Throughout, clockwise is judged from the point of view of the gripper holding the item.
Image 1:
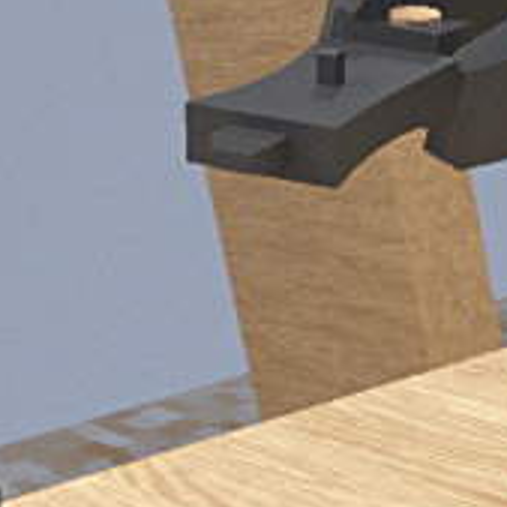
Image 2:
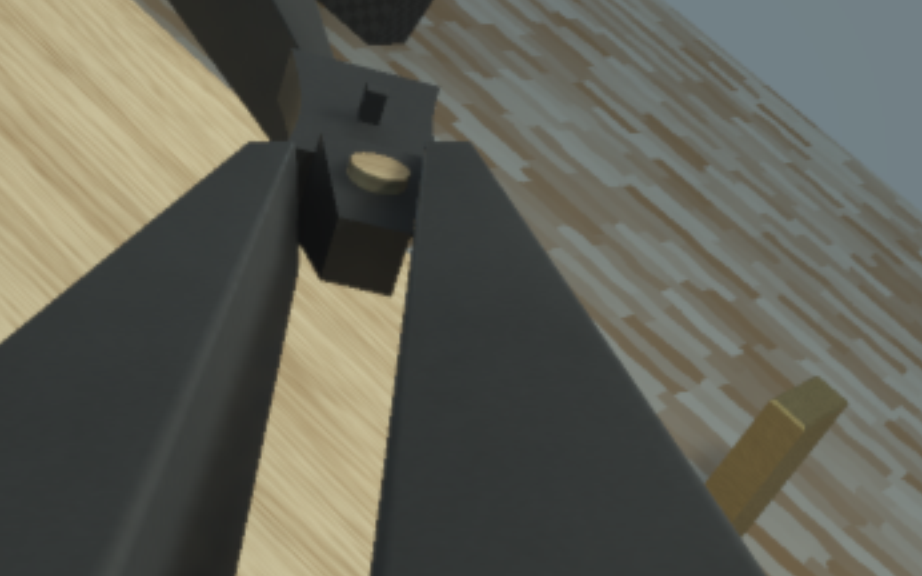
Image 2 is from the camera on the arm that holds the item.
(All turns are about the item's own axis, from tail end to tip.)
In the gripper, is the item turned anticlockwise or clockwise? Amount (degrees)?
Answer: 17° clockwise
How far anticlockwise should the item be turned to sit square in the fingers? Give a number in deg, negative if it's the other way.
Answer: 17
